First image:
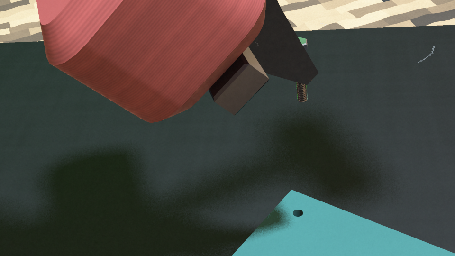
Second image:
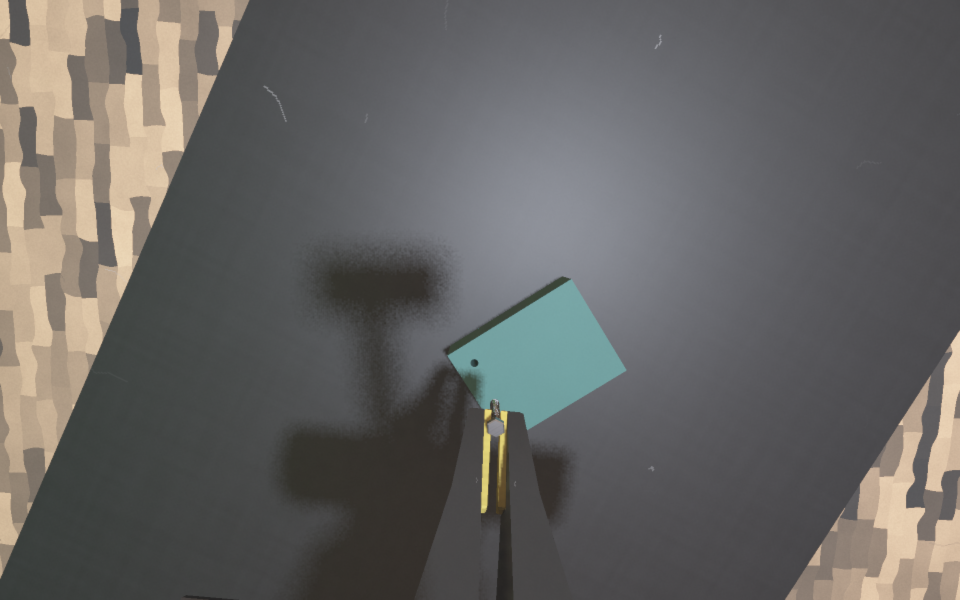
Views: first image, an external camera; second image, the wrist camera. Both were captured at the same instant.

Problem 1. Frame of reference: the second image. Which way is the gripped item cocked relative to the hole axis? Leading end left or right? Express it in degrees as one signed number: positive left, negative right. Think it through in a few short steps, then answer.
Leading end at (494, 403)
10 mm back along its center line: (495, 415)
If it were straight, that would be at (496, 414)
The difference has a component of 0.8 px left
At about 3.39 px/mm, that's 0.8 / 3.39 = 0.2 mm
Its back end leans asin(0.2 / 10) = 1° that way, so its leading end points right
So: -1

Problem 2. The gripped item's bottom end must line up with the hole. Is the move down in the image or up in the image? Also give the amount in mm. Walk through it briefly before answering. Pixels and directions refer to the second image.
Leading end at (494, 403), hole at (474, 363)
Gap along the axis ≈ 51.2 mm
Pushed straight in, it lands at (490, 362)
Its miss has a component of 0.9 px up in the image
Scale that way ≈ 2.25 px/mm
Offset = 0.9 / 2.25 = 0.4 mm
So: Down, 0.4 mm

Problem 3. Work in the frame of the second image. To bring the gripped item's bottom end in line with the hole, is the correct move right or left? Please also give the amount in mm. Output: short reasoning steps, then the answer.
Leading end at (494, 403), hole at (474, 363)
Gap along the axis ≈ 51.2 mm
Pushed straight in, it lands at (490, 362)
Its miss has a component of 15.7 px right
Scale that way ≈ 2.3 px/mm
Offset = 15.7 / 2.3 = 6.8 mm
So: Left, 6.8 mm

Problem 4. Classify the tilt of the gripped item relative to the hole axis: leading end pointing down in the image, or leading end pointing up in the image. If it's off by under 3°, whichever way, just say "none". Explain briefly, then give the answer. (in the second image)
Leading end at (494, 403)
10 mm back along its center line: (495, 415)
If it were straight, that would be at (496, 414)
The difference has a component of 0.4 px down in the image
At about 3.26 px/mm, that's 0.4 / 3.26 = 0.1 mm
Its back end leans asin(0.1 / 10) = 1° that way, so its leading end points up in the image
So: none
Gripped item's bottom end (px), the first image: (302, 99)
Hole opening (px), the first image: (297, 213)
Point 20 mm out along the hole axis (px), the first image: (295, 168)
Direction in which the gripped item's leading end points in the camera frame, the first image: [0.12, 0.80, 0.59]
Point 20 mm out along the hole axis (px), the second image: (474, 376)
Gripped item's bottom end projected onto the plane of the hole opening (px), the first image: (308, 225)
